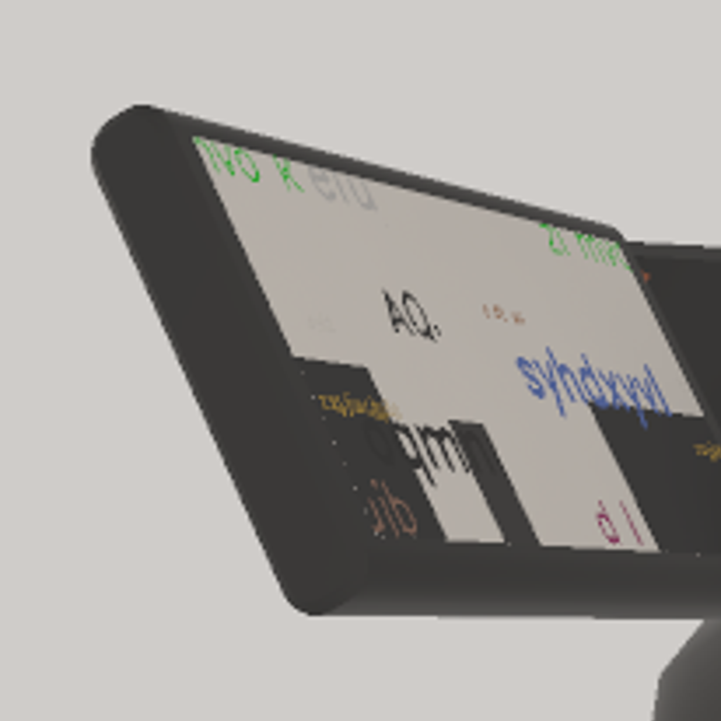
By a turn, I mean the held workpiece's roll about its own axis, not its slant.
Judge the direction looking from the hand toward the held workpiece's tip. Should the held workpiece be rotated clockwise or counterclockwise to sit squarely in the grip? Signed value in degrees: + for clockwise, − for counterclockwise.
+31
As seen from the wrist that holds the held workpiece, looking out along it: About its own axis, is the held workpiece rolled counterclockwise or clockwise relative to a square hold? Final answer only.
Counterclockwise
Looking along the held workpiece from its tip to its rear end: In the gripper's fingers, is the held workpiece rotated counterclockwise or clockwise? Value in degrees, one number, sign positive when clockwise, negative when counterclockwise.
+31
